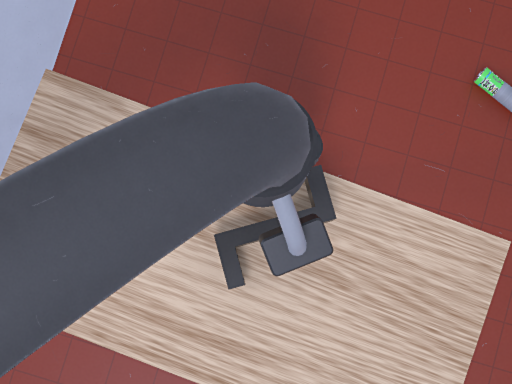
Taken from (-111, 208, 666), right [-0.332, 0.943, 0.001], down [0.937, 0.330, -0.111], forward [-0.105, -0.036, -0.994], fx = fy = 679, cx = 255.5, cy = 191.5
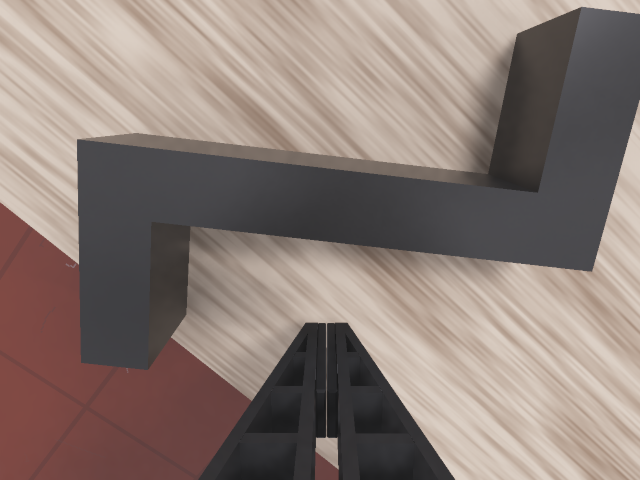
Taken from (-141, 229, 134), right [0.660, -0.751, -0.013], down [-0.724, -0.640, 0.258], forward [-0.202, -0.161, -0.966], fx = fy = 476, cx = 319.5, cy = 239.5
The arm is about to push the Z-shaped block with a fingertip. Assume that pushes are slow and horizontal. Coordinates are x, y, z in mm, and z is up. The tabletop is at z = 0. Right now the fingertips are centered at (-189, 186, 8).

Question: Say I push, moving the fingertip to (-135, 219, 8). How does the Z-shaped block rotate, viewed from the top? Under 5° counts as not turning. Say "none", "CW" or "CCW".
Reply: CCW

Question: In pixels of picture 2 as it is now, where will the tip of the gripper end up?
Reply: (368, 122)

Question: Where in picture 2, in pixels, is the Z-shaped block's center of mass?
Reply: (340, 195)

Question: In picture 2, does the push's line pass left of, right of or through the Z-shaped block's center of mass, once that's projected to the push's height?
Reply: Right of it

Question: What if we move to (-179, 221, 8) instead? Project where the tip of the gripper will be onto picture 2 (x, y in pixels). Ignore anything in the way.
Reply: (254, 241)
